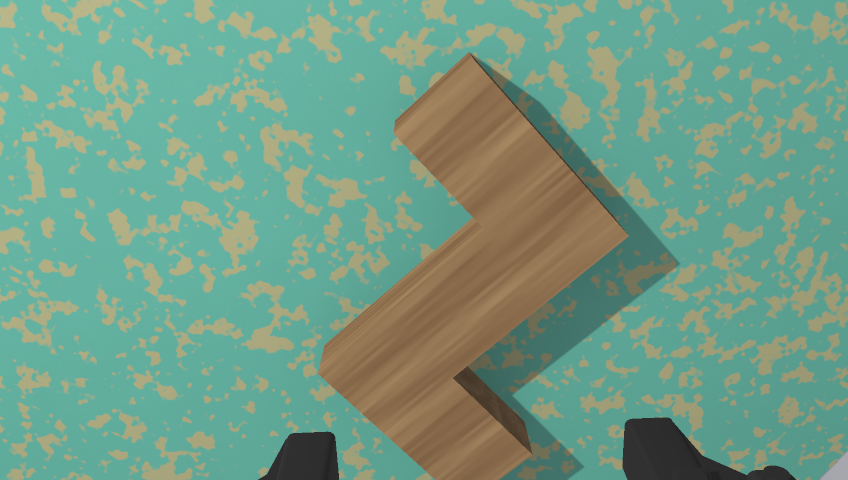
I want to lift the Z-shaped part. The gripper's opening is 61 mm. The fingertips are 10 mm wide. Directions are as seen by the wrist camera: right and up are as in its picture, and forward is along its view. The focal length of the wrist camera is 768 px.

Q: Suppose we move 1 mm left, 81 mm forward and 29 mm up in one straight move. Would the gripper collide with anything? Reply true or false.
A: true

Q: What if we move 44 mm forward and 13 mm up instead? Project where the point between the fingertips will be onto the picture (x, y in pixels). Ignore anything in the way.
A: (468, 358)

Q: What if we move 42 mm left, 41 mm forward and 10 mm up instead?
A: (310, 369)

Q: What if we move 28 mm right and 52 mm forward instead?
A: (564, 400)

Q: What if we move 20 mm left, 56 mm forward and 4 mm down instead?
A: (395, 410)
